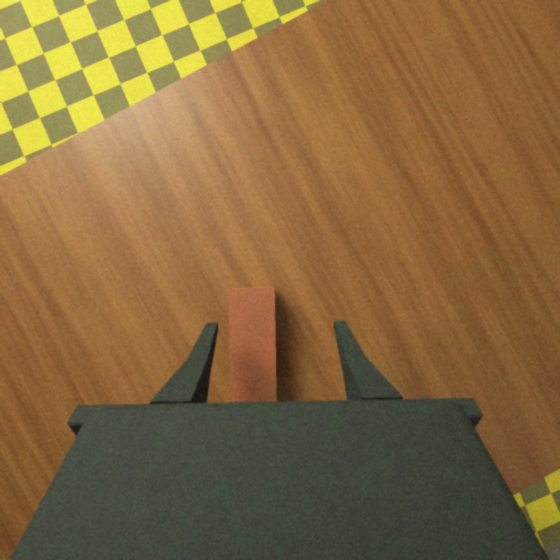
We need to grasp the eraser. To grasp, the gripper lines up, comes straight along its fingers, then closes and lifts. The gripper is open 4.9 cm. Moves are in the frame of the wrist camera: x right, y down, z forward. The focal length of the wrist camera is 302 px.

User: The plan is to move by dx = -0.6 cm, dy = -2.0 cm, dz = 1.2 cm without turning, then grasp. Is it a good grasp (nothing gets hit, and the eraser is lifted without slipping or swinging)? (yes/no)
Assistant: no

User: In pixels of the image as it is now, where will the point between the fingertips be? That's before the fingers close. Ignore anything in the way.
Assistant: (264, 277)

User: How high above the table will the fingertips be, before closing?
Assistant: 1.3 cm
